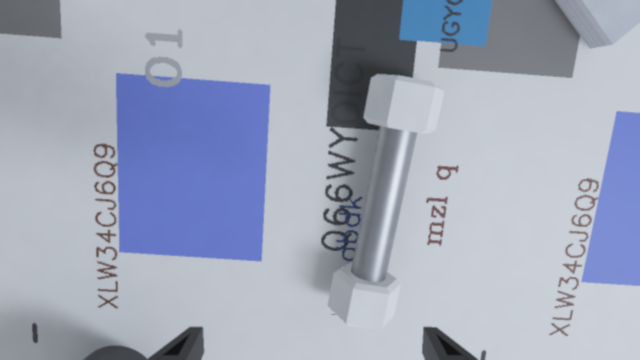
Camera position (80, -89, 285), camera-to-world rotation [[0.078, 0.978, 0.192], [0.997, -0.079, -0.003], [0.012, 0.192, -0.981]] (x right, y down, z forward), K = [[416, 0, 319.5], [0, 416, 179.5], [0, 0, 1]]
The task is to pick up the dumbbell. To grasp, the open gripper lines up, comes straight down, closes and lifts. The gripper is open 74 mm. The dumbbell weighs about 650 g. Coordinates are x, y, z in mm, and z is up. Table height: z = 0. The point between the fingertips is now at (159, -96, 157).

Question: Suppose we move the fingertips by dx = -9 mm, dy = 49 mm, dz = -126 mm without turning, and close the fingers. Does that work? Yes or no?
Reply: No

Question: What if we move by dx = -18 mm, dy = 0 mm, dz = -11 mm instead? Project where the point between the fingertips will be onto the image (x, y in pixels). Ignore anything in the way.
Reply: (309, 277)

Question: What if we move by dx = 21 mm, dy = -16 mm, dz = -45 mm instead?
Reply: (281, 328)

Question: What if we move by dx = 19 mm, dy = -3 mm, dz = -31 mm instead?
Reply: (309, 339)

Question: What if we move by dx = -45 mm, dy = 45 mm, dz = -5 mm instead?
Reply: (437, 196)

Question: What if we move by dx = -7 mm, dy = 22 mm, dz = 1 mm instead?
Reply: (377, 316)

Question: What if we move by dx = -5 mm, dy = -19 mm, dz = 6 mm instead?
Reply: (254, 341)

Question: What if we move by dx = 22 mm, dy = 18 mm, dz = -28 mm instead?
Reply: (360, 346)
